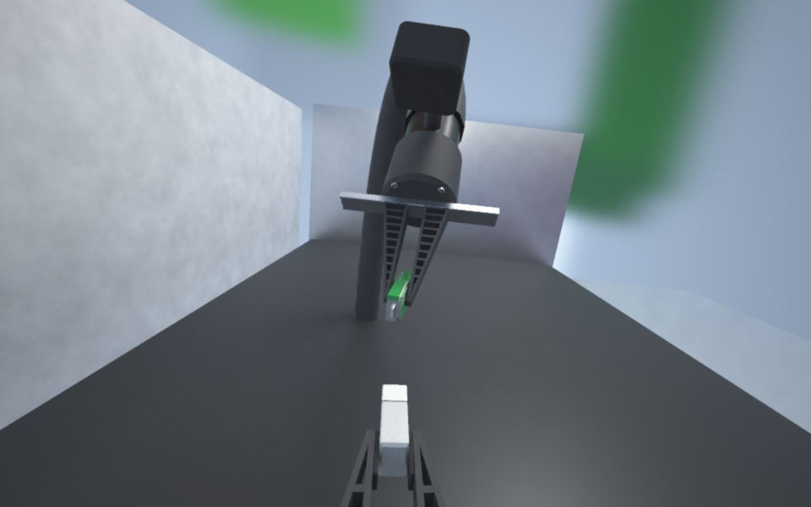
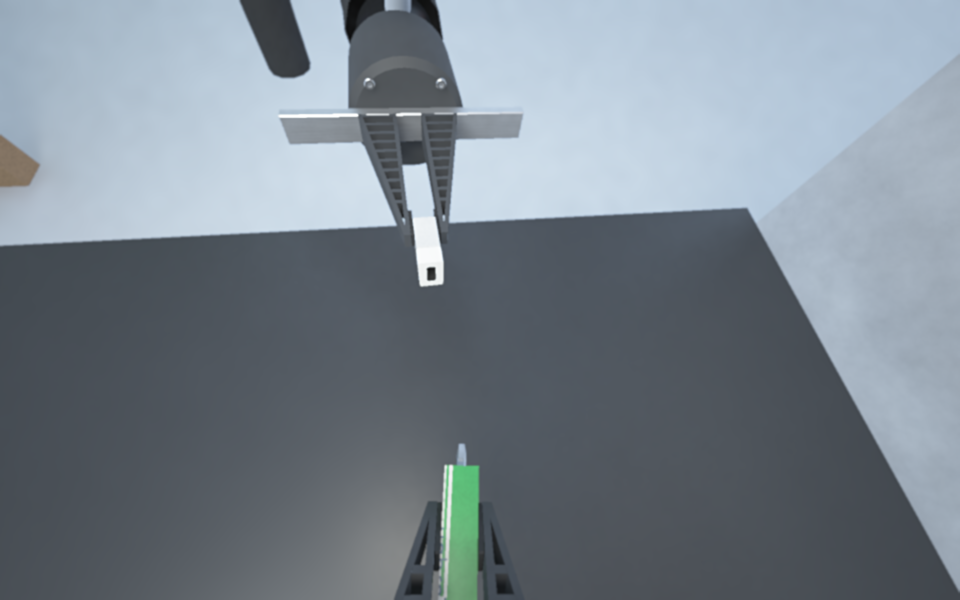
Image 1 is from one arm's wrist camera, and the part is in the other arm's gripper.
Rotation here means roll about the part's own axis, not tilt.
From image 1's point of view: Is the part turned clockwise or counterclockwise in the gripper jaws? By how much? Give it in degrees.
0°
